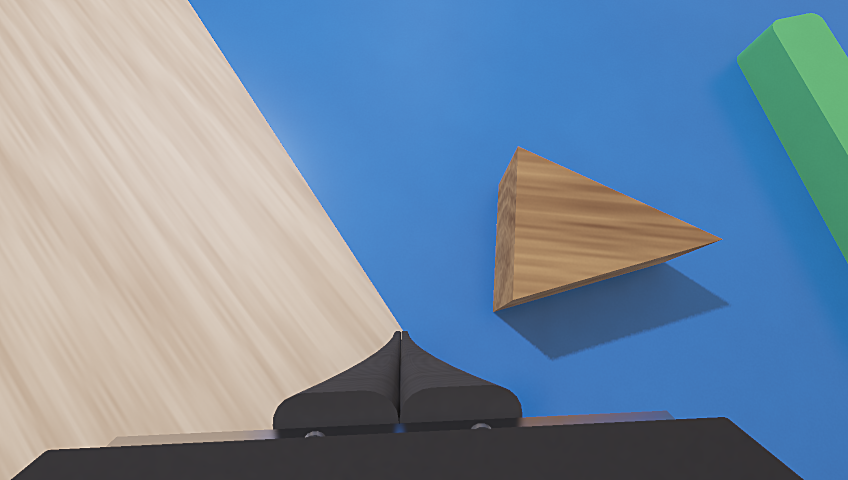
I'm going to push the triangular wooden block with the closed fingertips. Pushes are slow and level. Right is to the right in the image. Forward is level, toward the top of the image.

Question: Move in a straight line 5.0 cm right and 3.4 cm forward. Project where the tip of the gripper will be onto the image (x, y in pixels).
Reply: (534, 259)

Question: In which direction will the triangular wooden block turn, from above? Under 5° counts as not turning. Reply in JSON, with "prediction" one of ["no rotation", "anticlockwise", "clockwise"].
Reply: {"prediction": "anticlockwise"}

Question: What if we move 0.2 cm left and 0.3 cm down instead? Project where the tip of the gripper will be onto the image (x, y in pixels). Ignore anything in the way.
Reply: (396, 352)

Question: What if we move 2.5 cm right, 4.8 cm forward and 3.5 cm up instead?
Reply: (483, 189)

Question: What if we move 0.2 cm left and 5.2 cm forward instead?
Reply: (399, 215)

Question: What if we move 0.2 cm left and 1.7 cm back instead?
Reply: (395, 403)
